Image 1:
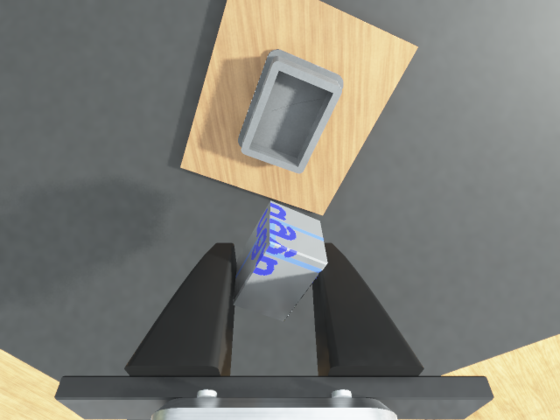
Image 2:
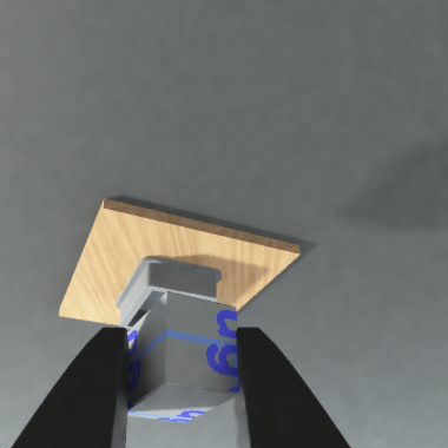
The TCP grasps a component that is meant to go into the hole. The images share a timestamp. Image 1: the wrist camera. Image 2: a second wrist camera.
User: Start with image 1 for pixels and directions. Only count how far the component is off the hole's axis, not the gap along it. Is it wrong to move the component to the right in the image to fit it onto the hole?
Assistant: No

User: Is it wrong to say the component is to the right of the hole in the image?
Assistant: Yes

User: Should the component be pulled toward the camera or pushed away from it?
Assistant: pulled

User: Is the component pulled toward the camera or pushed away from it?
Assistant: pushed

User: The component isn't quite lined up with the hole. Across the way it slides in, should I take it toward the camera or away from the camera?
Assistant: toward

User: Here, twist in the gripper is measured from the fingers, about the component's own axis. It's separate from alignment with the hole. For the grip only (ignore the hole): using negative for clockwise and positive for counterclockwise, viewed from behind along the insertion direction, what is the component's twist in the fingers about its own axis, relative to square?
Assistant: -26°

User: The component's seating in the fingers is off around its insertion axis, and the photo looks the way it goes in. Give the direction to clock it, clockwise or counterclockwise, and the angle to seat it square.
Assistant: counterclockwise, 26°

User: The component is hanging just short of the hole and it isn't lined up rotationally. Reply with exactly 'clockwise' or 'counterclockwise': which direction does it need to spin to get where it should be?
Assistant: counterclockwise
